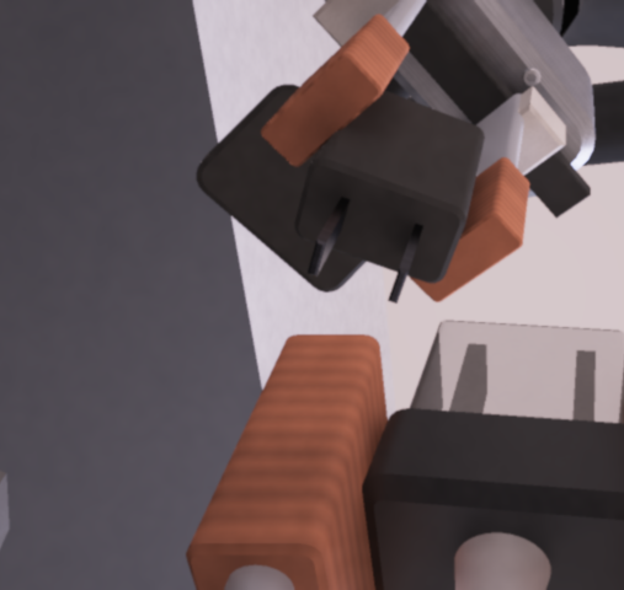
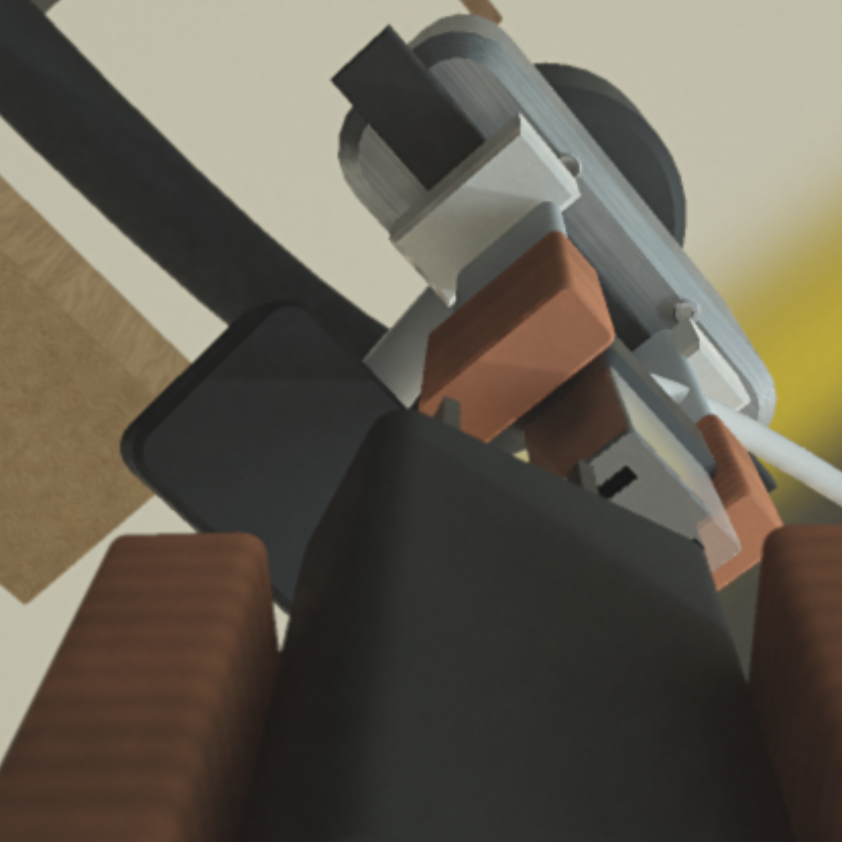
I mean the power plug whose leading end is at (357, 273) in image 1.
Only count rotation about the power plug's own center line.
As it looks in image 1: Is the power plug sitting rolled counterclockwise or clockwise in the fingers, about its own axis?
counterclockwise
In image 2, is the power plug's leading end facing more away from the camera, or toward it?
away
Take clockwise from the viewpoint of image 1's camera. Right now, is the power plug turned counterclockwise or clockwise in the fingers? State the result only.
counterclockwise
